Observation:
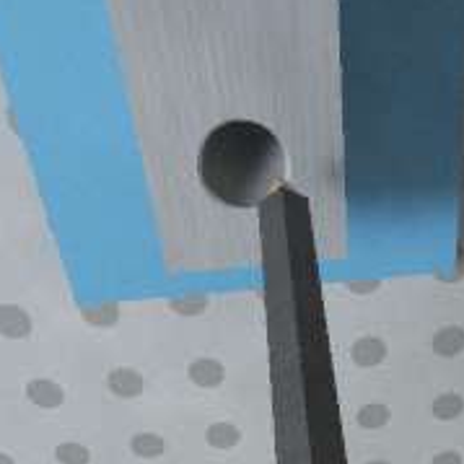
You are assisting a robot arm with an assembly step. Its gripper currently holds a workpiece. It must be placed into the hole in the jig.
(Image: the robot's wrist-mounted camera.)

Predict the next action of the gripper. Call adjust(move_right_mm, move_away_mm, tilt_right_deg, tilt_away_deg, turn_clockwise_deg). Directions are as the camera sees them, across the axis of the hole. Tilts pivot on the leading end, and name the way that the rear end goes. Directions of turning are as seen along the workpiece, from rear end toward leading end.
adjust(-6.3, 1.7, 0, 0, 0)
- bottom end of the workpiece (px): (280, 179)
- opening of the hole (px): (244, 167)
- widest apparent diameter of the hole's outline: 90 px
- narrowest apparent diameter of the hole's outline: 84 px
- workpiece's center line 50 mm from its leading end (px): (300, 353)
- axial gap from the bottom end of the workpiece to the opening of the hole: 9 mm
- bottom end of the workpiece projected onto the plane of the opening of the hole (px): (278, 156)
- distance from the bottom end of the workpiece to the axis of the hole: 7 mm
